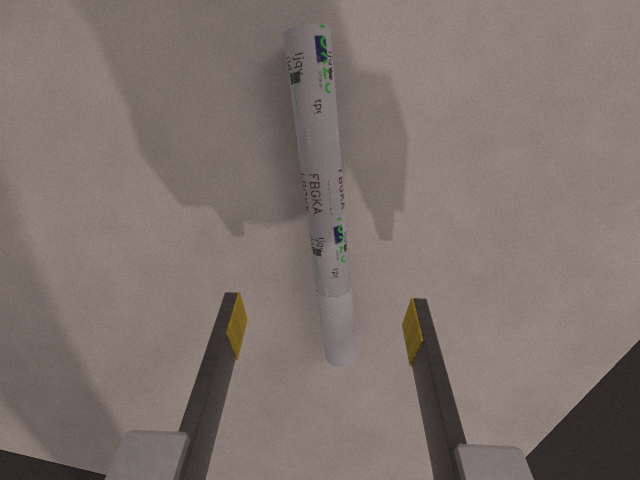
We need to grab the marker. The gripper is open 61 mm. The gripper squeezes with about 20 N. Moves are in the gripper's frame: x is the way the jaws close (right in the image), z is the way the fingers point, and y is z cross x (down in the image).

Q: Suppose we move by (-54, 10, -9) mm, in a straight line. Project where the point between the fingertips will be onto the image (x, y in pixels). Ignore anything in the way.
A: (182, 340)

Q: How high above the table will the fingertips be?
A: 39 mm

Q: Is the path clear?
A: Yes
